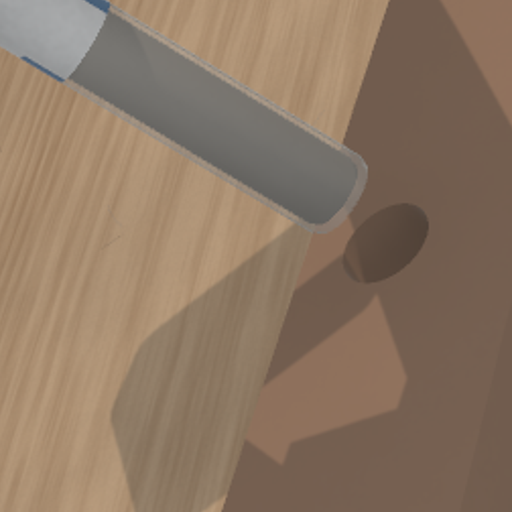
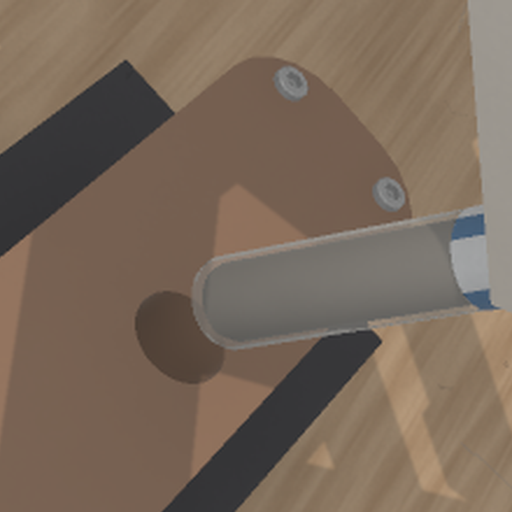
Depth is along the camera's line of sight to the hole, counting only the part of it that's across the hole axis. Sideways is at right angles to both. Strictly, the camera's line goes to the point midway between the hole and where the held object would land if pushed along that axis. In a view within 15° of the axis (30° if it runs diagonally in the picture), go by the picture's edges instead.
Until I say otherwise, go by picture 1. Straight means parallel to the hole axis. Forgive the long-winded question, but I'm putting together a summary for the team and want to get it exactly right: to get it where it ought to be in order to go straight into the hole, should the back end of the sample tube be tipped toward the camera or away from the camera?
Toward
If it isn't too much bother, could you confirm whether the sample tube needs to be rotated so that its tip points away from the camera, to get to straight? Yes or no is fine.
Yes
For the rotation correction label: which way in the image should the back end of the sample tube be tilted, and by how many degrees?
Right, 14.3°
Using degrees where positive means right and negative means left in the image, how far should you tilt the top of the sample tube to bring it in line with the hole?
14.3°
